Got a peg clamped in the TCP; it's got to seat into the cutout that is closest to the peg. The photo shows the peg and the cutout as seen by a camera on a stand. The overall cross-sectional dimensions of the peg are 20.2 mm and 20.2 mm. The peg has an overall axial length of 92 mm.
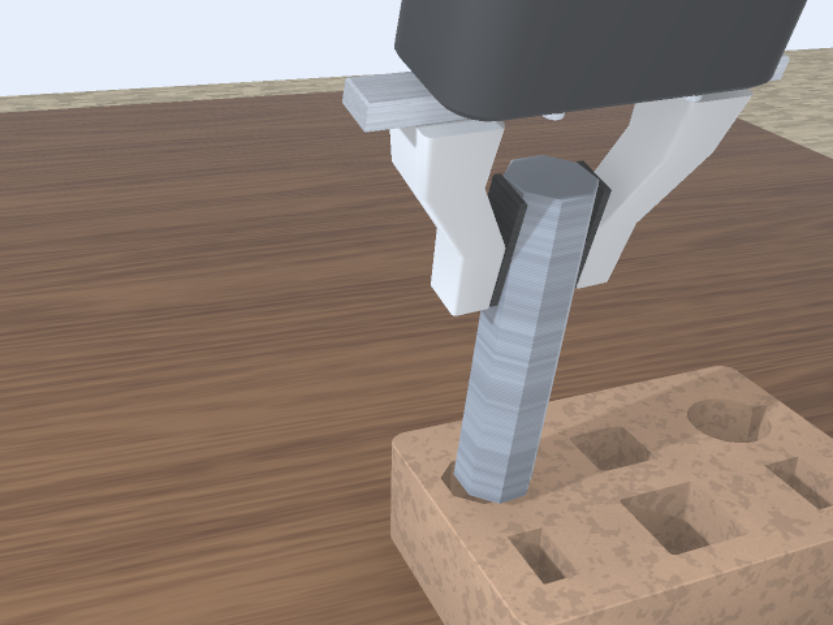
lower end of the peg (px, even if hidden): (492, 475)
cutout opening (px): (481, 478)
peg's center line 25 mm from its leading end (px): (506, 405)
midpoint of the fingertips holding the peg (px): (521, 282)
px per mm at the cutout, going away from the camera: 2.1
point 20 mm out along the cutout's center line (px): (485, 417)
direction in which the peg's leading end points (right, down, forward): [-0.10, 0.81, 0.57]
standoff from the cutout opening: 4.2 mm
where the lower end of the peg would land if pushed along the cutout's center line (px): (492, 487)
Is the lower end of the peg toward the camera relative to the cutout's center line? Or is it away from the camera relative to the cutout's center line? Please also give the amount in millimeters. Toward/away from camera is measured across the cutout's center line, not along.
3.9 mm toward
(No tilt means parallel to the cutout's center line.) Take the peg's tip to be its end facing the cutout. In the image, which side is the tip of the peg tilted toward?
Left
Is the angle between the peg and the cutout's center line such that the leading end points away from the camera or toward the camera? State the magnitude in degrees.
8° away
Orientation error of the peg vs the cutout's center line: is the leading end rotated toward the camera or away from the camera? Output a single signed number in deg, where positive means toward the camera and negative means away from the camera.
-8
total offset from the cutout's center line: 4.9 mm
